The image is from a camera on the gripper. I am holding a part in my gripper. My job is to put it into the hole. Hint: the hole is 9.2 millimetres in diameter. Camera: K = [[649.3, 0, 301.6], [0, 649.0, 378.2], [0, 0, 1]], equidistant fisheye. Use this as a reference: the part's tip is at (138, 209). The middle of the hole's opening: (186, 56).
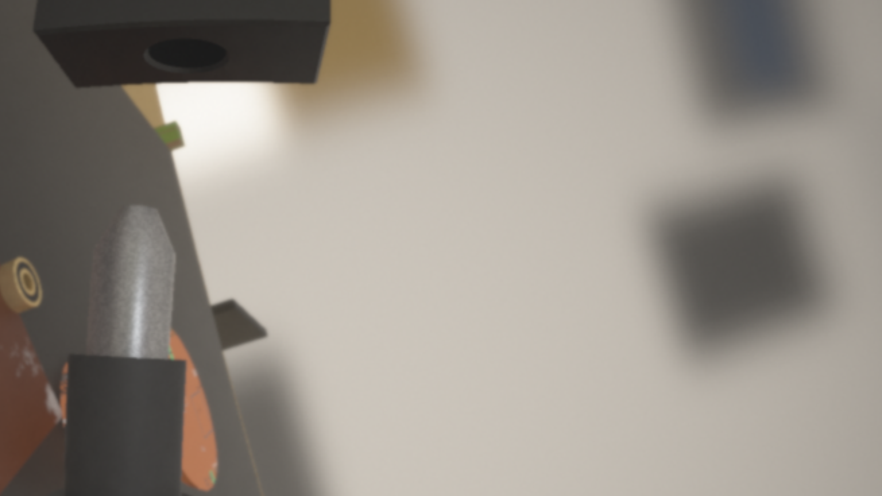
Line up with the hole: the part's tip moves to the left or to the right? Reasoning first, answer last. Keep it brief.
Tip at (138, 209), hole at (186, 56)
Gap along the axis ≈ 19.4 mm
Pushed straight in, it lands at (148, 48)
Its miss has a component of 39.2 px to the left
Scale that way ≈ 8.52 px/mm
Offset = 39.2 / 8.52 = 4.6 mm
Answer: right
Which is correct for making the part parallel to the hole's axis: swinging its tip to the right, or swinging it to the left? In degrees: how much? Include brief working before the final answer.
Tip at (138, 209)
30 mm back along its center line: (122, 483)
If it were straight, that would be at (138, 482)
The difference has a component of 15.1 px to the left
At about 8.99 px/mm, that's 15.1 / 8.99 = 1.7 mm
Its back end leans asin(1.7 / 30) = 3° that way, so its tip points to the right
Answer: left, 3 deg
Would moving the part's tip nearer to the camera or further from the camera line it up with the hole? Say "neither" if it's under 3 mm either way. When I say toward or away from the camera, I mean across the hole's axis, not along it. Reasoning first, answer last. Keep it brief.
Tip at (138, 209), hole at (186, 56)
Gap along the axis ≈ 19.4 mm
Pushed straight in, it lands at (148, 48)
Its miss has a component of 6.9 px nearer to the camera
Scale that way ≈ 3.47 px/mm
Offset = 6.9 / 3.47 = 2.0 mm
Answer: neither
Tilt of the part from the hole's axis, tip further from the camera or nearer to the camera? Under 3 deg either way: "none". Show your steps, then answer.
Tip at (138, 209)
30 mm back along its center line: (122, 483)
If it were straight, that would be at (138, 482)
The difference has a component of 1.7 px nearer to the camera
At about 2.04 px/mm, that's 1.7 / 2.04 = 0.8 mm
Its back end leans asin(0.8 / 30) = 2° that way, so its tip points further from the camera
Answer: none
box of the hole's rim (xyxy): [148, 40, 225, 71]
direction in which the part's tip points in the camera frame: [0.06, -1.00, -0.03]
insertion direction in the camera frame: [0.01, -1.00, -0.06]
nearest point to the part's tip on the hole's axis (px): (179, 213)
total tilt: 4 deg
